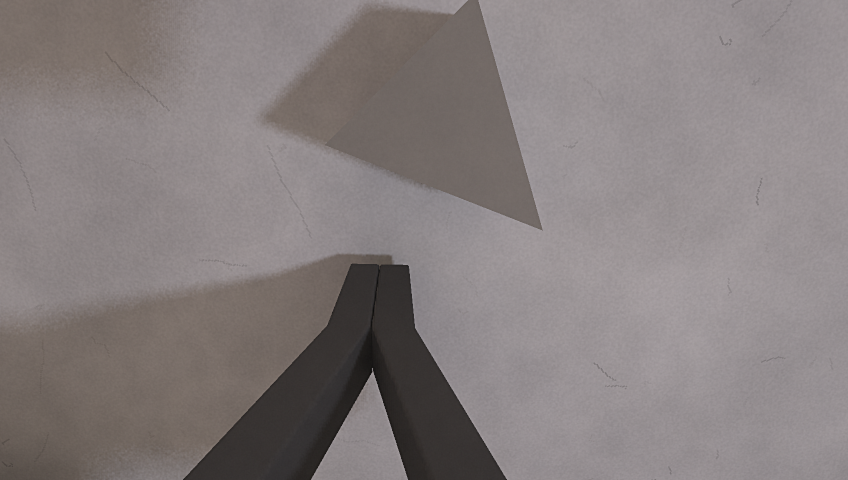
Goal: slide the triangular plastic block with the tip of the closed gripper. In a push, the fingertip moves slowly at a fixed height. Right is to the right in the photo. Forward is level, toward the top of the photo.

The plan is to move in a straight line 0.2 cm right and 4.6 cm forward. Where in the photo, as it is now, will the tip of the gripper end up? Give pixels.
(385, 95)

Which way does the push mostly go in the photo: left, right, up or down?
up

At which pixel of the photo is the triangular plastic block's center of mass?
(445, 119)

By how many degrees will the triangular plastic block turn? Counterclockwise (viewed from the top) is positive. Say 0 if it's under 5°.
-40

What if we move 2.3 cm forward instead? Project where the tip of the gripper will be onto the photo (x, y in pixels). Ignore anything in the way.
(377, 196)

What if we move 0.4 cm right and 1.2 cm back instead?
(396, 332)
